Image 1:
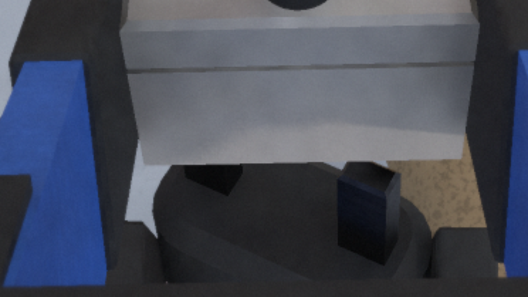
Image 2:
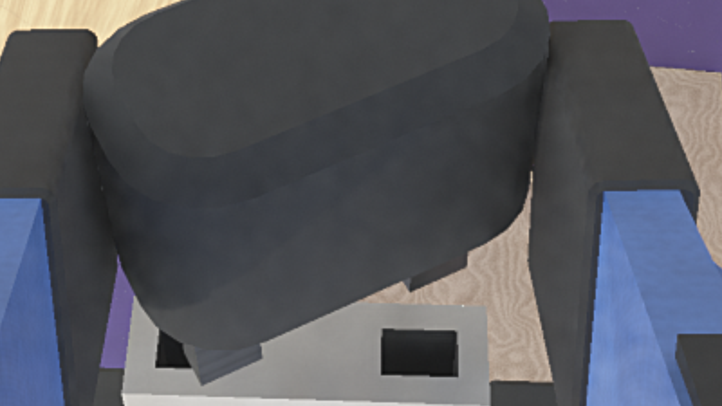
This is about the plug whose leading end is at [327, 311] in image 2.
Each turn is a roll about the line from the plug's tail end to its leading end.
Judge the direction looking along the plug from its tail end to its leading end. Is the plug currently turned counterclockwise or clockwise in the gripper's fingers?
Counterclockwise

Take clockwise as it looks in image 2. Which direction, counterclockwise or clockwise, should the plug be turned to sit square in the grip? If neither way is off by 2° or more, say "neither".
Clockwise

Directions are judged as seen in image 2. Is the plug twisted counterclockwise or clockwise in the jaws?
Counterclockwise
